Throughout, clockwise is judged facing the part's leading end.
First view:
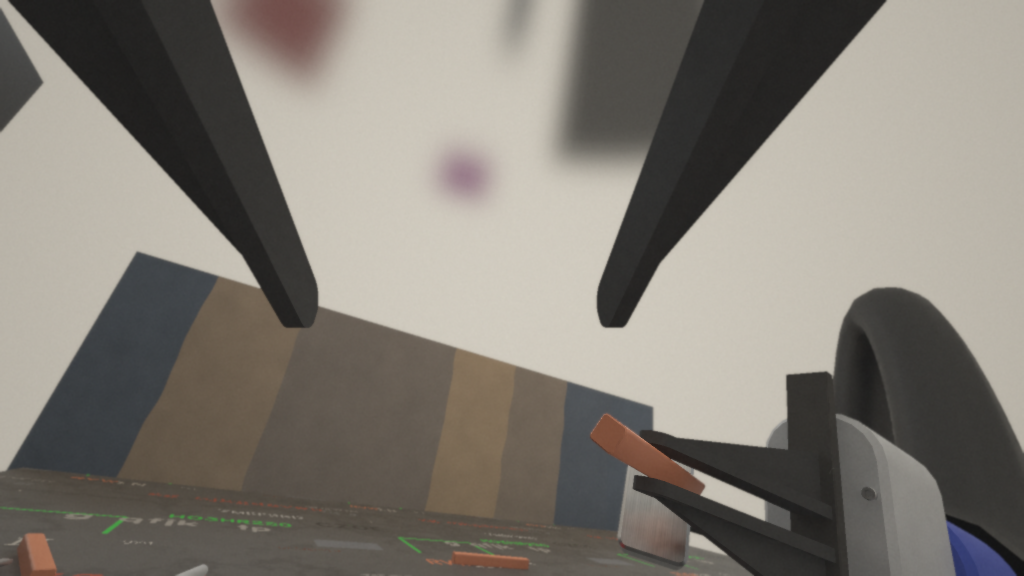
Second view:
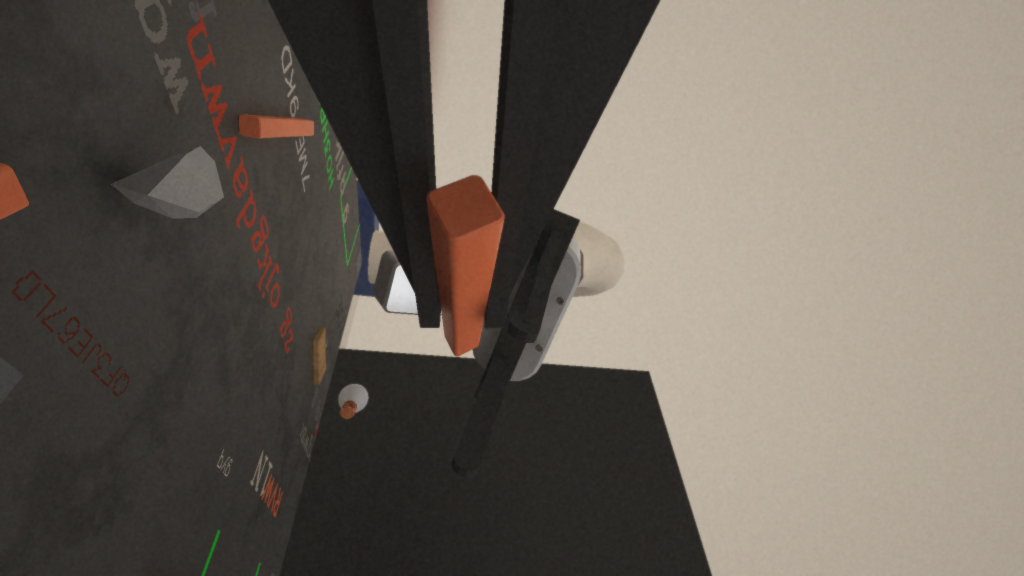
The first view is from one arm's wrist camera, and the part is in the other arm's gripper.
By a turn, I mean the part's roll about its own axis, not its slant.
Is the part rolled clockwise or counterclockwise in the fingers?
clockwise
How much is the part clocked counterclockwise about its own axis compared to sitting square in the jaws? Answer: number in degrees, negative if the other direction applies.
-27
